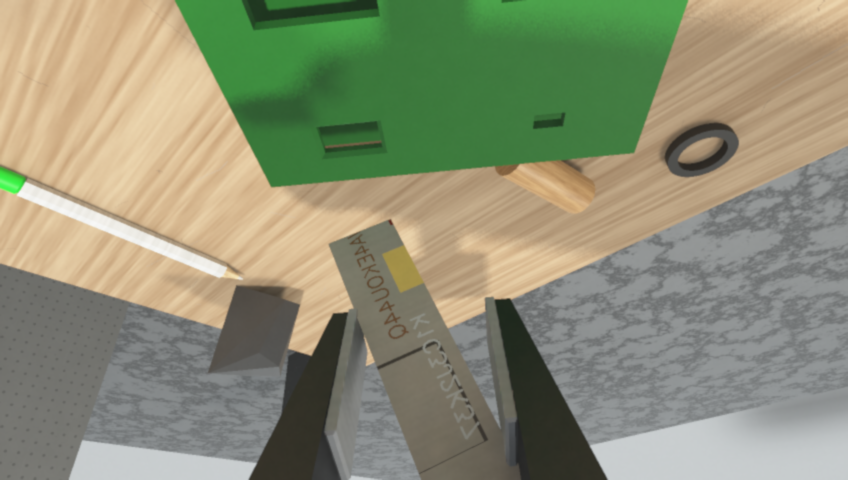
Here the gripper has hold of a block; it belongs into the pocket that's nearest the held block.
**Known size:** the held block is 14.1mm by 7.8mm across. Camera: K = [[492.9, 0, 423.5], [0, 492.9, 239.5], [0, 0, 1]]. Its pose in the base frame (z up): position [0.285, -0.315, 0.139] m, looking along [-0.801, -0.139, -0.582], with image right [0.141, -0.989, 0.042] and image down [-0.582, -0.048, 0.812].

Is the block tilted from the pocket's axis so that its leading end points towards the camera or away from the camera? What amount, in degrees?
Away, 7°
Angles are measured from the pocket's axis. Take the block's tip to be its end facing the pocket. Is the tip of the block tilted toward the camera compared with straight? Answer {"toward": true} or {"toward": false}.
{"toward": false}
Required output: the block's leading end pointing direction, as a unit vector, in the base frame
[-0.12, 0.34, -0.93]
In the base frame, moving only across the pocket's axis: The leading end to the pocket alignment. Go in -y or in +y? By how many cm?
+y, 0.4 cm
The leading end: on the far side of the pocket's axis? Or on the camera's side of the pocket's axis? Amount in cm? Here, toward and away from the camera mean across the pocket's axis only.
Camera's side, 0.1 cm
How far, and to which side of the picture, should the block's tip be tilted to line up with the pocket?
20° to the right
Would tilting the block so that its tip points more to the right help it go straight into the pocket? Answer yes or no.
yes
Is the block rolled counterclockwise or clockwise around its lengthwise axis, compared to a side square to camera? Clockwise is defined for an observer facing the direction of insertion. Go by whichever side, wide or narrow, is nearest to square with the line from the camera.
Clockwise
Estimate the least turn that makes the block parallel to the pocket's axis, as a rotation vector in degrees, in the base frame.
[-20, -7, 0]
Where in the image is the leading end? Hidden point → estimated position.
(362, 240)
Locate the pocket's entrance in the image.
(349, 140)
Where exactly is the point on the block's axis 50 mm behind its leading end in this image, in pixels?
(464, 464)
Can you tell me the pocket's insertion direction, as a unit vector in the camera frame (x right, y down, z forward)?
[-0.04, -0.81, 0.58]
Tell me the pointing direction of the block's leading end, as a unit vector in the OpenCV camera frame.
[-0.39, -0.71, 0.59]
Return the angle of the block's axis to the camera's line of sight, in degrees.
51°
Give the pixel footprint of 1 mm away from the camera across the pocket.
2.9
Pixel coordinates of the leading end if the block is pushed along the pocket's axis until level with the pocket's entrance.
(366, 139)
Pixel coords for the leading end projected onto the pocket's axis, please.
(343, 241)
